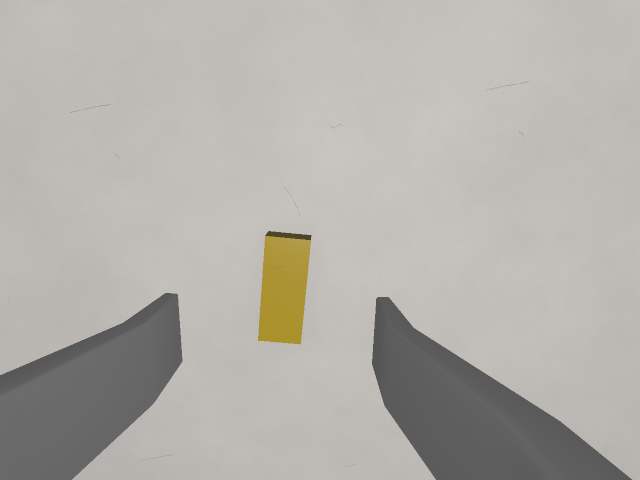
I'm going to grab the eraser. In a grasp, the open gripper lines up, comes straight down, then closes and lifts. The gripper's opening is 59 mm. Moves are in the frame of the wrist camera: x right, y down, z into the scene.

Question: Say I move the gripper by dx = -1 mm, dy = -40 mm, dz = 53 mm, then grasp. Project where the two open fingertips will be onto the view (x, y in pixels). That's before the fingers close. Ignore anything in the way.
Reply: (226, 212) and (354, 215)

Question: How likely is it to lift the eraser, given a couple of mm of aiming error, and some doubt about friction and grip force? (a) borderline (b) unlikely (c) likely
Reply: b
